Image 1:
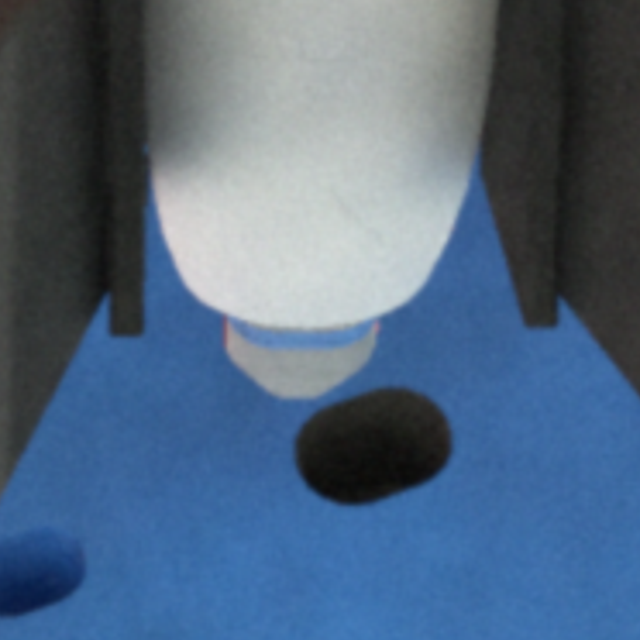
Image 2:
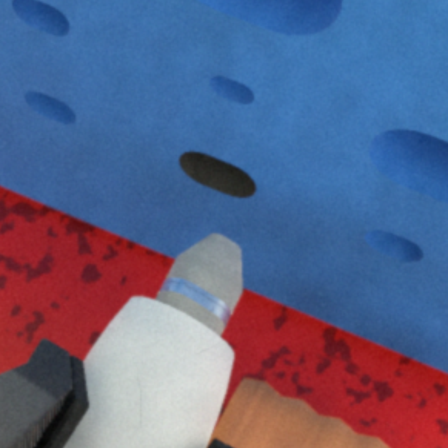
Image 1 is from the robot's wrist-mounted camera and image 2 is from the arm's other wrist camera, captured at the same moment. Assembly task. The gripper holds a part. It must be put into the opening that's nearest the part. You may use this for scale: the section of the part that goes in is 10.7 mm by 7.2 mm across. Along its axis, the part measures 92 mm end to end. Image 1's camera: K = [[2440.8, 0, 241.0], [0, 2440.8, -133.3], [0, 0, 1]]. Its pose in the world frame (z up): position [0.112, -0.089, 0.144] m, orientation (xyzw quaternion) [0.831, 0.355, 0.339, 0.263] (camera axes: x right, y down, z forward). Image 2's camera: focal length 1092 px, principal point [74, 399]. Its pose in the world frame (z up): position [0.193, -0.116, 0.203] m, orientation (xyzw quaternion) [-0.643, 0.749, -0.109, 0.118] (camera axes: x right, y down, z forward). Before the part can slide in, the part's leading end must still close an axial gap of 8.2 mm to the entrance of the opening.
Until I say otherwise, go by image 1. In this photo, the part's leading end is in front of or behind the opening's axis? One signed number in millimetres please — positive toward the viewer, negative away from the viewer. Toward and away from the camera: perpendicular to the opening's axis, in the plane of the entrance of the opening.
-0.4
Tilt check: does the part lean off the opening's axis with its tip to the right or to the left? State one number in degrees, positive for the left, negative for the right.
1
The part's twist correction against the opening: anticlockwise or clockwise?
The twist correction is anticlockwise.
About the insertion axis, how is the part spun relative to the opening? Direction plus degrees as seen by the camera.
CW 21°
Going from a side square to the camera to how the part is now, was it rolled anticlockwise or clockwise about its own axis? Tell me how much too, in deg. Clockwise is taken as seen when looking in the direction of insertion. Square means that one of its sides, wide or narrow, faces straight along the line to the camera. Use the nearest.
anticlockwise, 6°
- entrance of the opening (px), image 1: [373, 445]
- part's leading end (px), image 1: [297, 376]
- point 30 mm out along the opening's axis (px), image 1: [394, 212]
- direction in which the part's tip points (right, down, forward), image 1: [-0.02, 0.68, 0.74]
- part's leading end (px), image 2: [225, 243]
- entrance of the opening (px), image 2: [217, 175]
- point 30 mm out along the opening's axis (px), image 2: [129, 348]
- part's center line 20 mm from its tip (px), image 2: [167, 358]
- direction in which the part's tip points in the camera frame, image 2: [0.44, -0.85, 0.28]
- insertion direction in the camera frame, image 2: [0.44, -0.86, 0.27]
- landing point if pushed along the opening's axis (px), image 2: [247, 198]
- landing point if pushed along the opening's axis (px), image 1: [294, 434]
